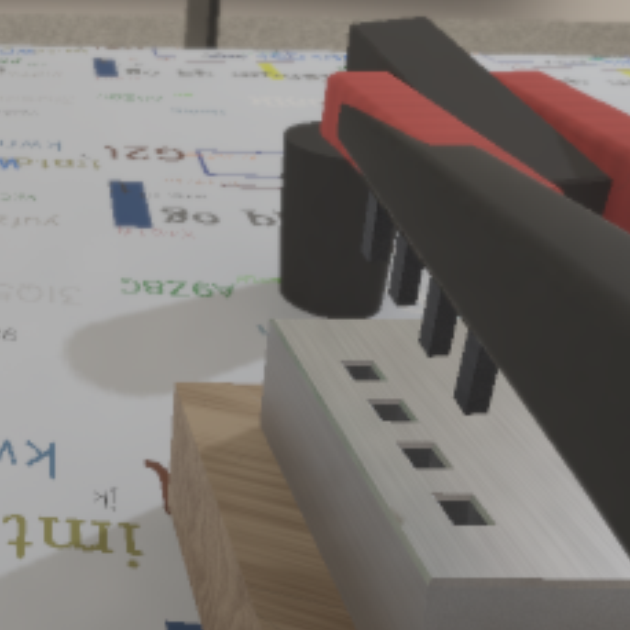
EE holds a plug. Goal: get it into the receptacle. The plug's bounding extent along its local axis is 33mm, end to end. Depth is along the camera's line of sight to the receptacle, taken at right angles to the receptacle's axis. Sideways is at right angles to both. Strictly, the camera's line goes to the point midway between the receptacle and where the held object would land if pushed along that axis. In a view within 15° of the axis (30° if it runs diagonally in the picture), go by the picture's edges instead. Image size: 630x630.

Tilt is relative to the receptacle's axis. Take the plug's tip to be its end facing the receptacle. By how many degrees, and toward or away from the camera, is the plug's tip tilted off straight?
15 degrees, away from the camera.

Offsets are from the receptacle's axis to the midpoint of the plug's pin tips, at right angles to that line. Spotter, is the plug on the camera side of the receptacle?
No

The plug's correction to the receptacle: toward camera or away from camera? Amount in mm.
Toward camera, 6.2 mm.

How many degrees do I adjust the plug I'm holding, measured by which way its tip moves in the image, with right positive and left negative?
2°

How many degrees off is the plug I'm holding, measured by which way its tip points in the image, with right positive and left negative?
-2°

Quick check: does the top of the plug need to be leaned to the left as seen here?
Yes.
